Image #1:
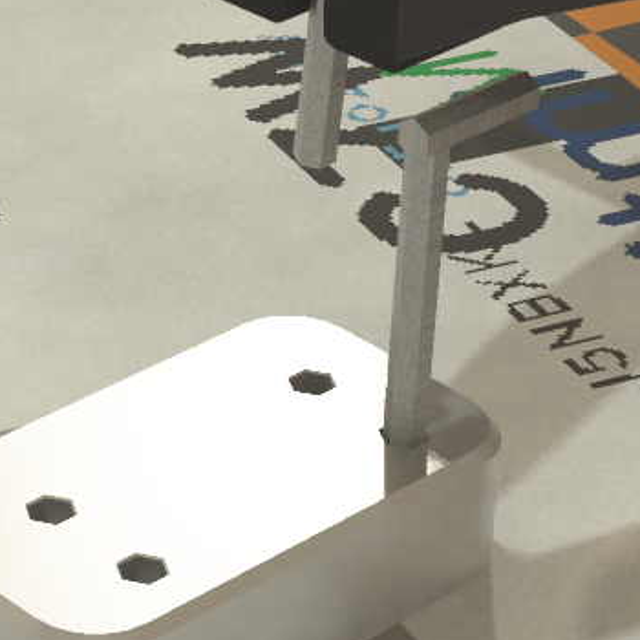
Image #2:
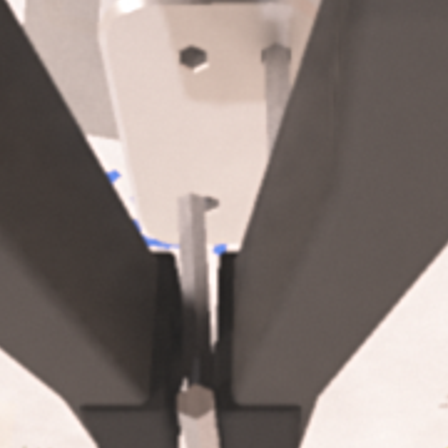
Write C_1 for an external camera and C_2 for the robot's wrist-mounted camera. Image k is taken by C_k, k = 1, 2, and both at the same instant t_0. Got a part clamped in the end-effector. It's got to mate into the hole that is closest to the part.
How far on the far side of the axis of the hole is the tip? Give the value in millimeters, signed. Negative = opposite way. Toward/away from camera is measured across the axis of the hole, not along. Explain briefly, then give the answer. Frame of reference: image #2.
Image #2: tip at [191, 201], hole at [192, 58]
Image #1: tip at [314, 159], hole at [312, 382]
Let g be the gap along the axis, d the offset away from image #2's camera, and s the offset to the right in image #2
s ≈ 0.0 mm
In image #2 it looks 20.4 mm out along the axis: 0.68 g + 0.73 d = 20.4
In image #1 it looks 23.2 mm out along the axis: 0.85 g - 0.35 d - 0.39 s = 23.2
Solving: g = 28.0 mm, d = 1.8 mm
So: 1.8

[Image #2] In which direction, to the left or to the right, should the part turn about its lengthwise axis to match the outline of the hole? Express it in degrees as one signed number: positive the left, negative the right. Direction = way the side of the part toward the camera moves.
0

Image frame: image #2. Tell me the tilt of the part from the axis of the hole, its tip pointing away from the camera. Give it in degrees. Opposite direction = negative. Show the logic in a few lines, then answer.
If it were straight, the part would be seen about 51° from end-on
It's seen about 50° from end-on
Its back end leans 51 - 50 = 1° nearer to the camera, so its tip points further from the camera
So: 1

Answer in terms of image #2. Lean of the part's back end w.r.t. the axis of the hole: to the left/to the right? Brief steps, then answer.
Tip at [191, 201]
30 mm back along its center line: [200, 374]
If it were straight, that would be at [188, 376]
The difference has a component of 11.2 px to the right
At about 7.41 px/mm, that's 11.2 / 7.41 = 1.5 mm
Its back end leans asin(1.5 / 30) = 3° that way, so its tip points to the left
So: right
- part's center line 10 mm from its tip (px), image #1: [324, 74]
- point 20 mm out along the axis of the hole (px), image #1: [322, 221]
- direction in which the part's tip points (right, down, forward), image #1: [-0.07, 0.85, 0.53]
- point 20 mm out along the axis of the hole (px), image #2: [191, 152]
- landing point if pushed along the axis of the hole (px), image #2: [192, 66]
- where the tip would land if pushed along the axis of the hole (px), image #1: [300, 387]

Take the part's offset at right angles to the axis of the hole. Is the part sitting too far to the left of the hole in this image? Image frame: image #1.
Yes

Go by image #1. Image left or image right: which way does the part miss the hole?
Image left
